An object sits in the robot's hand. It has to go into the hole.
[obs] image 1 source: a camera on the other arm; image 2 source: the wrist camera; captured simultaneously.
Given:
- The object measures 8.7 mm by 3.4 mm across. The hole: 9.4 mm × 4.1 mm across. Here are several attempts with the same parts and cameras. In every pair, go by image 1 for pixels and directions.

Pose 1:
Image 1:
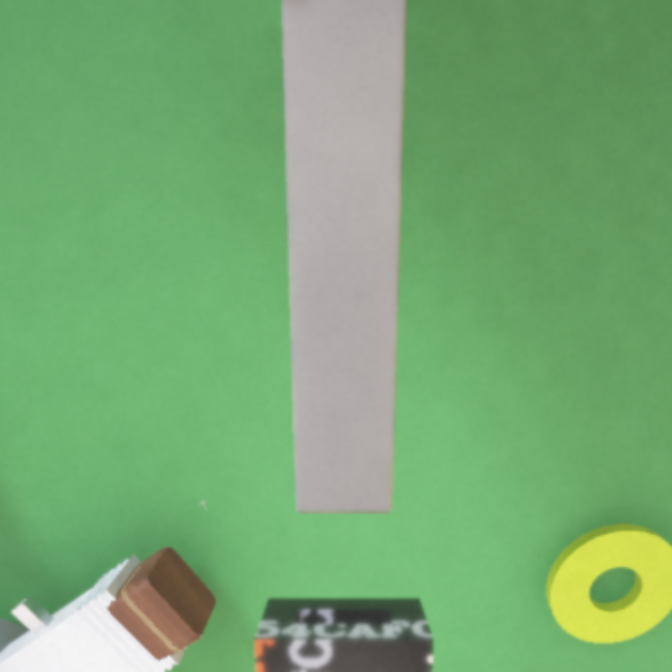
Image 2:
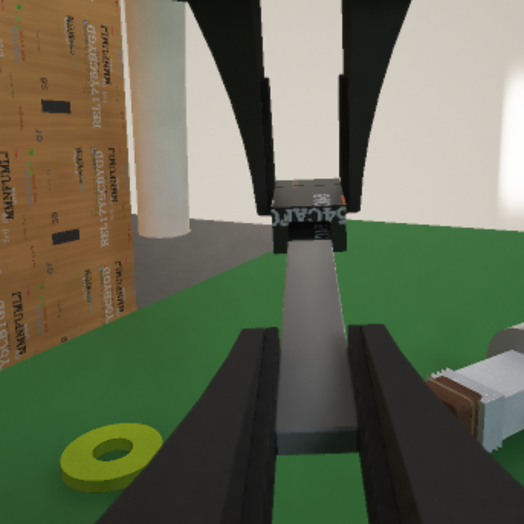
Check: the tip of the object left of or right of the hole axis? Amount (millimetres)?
0 mm
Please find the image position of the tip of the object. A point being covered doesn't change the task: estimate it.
(344, 510)
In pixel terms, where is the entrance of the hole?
(344, 617)
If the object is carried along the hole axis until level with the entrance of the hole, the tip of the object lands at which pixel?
(344, 617)

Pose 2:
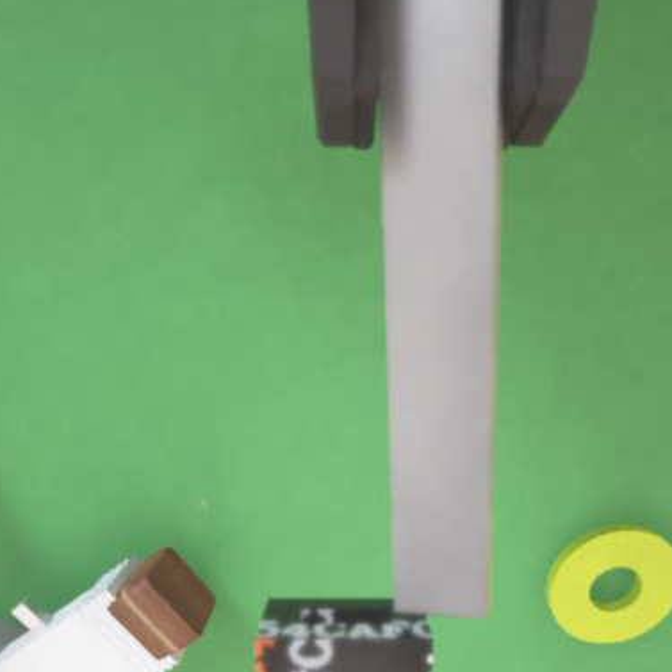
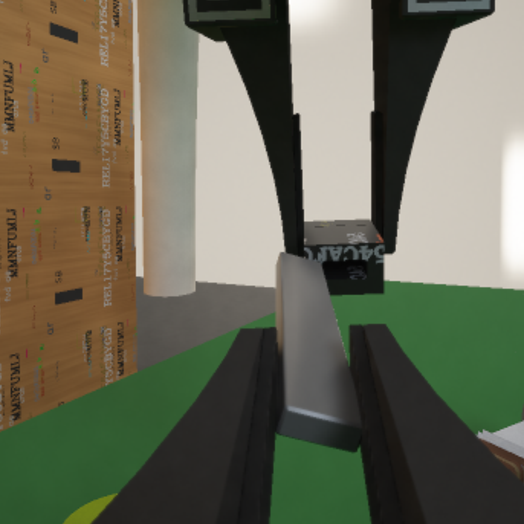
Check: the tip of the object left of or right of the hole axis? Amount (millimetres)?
right, 10 mm
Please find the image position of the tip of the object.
(442, 611)
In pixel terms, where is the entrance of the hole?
(344, 617)
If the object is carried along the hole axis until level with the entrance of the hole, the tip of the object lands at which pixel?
(441, 624)

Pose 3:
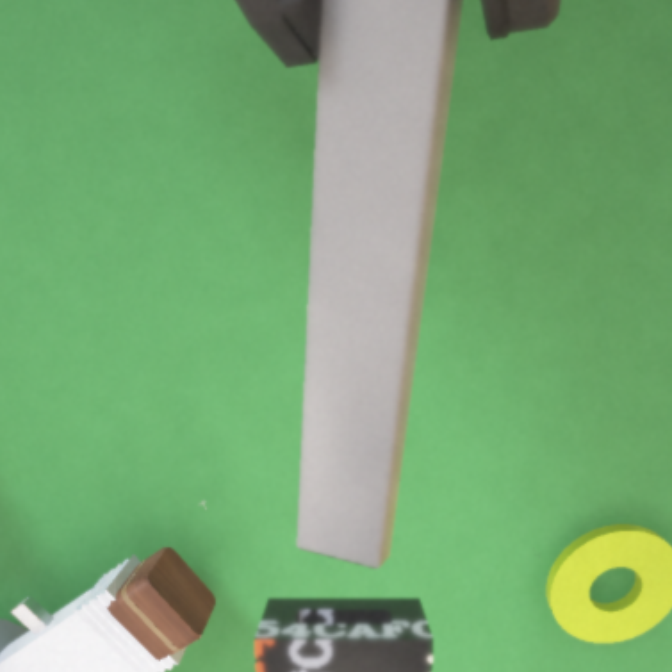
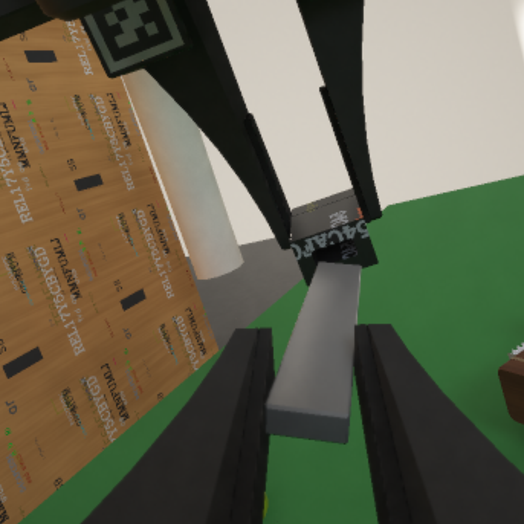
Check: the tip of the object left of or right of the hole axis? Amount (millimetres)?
0 mm
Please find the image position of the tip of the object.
(342, 553)
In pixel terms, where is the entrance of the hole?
(344, 617)
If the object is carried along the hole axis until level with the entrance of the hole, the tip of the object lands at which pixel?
(343, 611)

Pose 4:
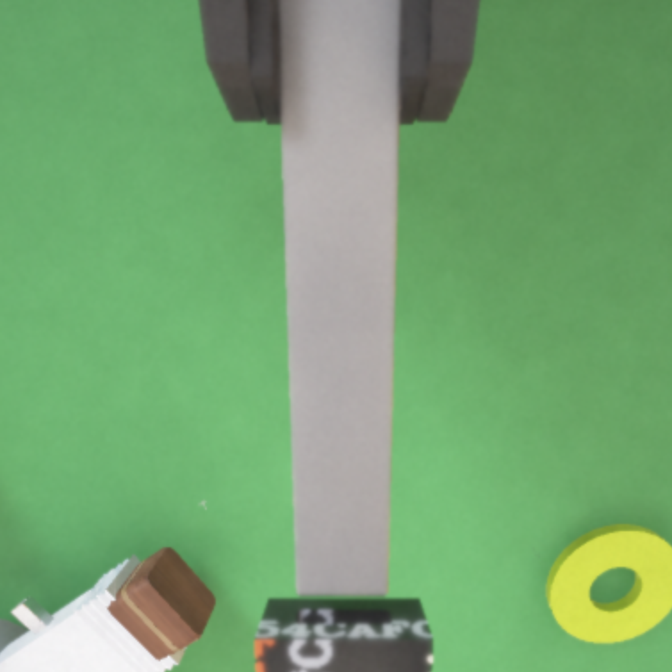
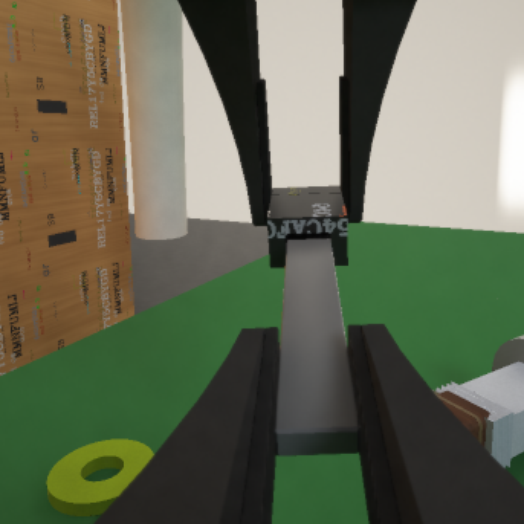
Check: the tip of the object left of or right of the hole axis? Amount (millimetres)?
0 mm
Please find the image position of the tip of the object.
(342, 591)
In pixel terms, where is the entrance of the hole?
(344, 617)
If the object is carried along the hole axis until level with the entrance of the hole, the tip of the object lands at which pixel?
(342, 617)

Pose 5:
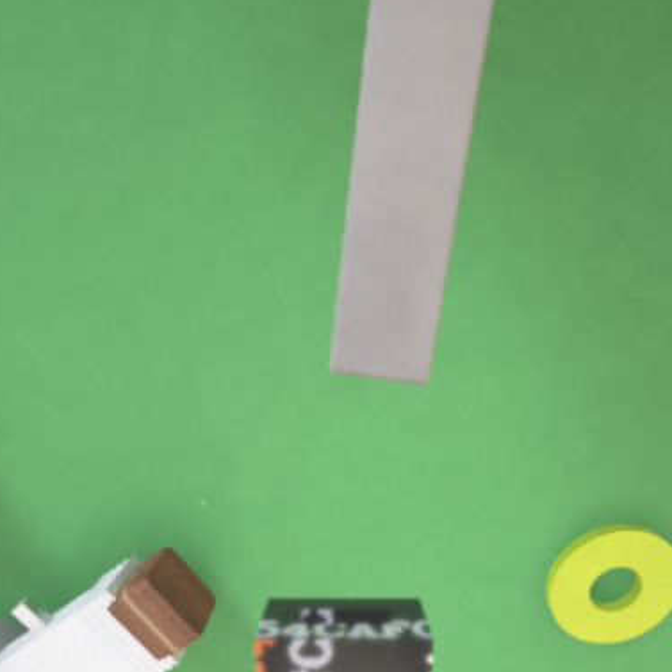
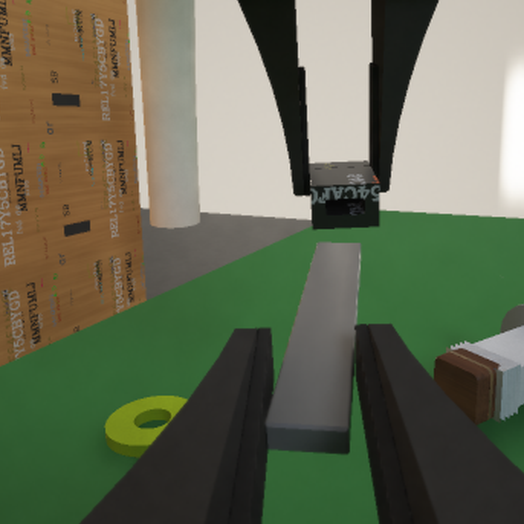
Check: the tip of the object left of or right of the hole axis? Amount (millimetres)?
right, 3 mm
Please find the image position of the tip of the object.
(377, 378)
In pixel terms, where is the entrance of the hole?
(344, 617)
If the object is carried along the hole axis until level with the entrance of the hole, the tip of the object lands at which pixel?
(373, 610)
